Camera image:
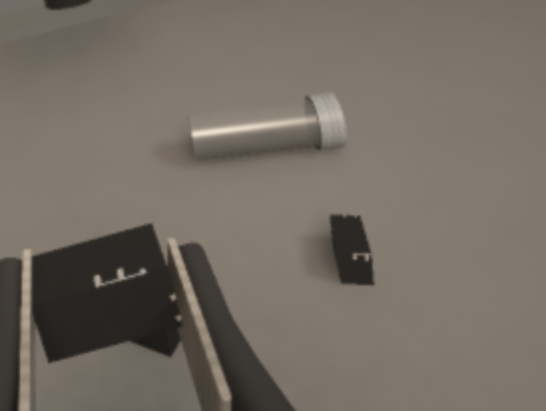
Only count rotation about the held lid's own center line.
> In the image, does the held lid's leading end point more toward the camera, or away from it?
Away

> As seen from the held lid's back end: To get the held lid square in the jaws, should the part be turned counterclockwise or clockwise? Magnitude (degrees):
Clockwise, 12 degrees

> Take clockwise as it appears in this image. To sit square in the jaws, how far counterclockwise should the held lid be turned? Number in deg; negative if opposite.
-12
